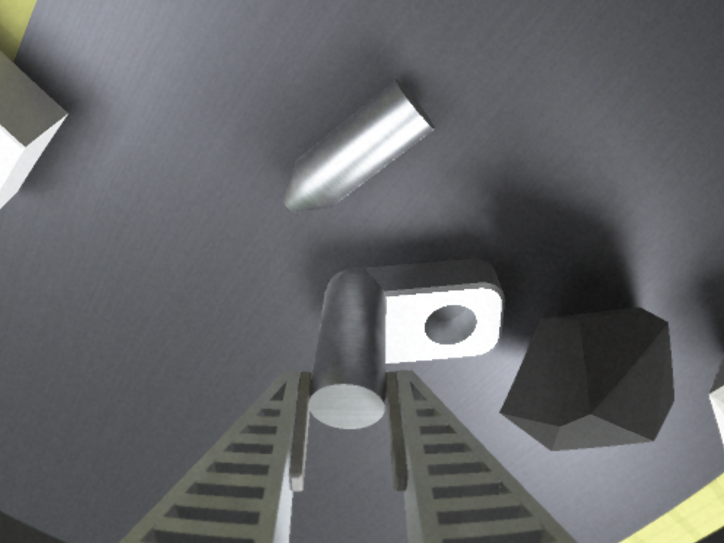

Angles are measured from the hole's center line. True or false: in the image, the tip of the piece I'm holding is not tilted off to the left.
True
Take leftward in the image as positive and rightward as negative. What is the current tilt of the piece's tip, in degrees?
-4°
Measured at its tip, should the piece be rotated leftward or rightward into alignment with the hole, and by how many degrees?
Leftward, 4°
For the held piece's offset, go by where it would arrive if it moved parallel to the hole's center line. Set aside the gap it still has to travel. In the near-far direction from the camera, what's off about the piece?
It's too near the camera.
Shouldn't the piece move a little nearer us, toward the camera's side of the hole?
No
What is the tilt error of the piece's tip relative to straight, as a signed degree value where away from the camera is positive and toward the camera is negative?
-3°
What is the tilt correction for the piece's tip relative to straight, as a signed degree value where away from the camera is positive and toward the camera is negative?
+3°
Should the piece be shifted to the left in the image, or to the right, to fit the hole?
It should be shifted to the right.
